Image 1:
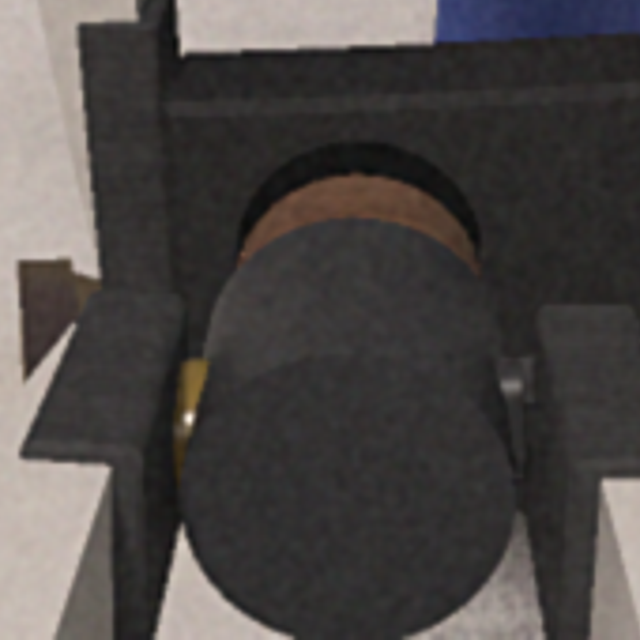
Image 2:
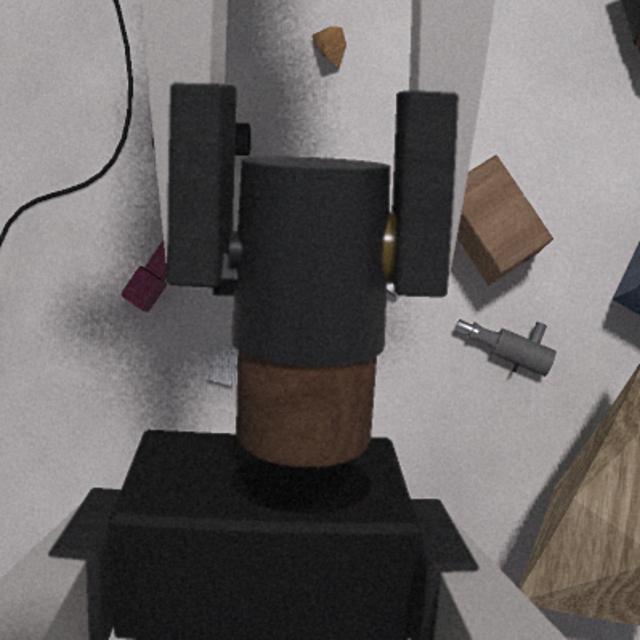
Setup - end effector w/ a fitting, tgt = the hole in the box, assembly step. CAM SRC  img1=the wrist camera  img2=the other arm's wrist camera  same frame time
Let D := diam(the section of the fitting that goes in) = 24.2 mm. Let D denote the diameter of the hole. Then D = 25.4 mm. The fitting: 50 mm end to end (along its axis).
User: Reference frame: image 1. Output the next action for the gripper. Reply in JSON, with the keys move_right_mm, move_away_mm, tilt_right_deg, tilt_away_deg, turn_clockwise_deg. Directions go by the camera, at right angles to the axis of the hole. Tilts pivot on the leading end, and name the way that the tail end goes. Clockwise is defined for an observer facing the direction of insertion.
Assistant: {"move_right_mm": -0.1, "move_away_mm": -0.5, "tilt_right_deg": 0, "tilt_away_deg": 0, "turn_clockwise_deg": 0}

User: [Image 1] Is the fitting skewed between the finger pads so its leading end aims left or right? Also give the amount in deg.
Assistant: 0°
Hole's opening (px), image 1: (358, 258)
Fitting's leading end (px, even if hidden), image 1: (358, 288)
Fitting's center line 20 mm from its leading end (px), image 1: (354, 362)
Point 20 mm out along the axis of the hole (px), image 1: (355, 325)
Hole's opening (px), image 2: (301, 480)
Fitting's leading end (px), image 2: (303, 440)
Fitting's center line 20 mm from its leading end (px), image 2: (308, 333)
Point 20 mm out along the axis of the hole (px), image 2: (306, 378)
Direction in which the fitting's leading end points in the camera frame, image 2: [-0.04, 0.99, 0.13]
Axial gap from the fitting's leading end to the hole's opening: 8.0 mm
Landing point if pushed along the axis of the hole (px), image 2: (301, 479)
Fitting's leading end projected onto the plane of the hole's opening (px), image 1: (359, 262)
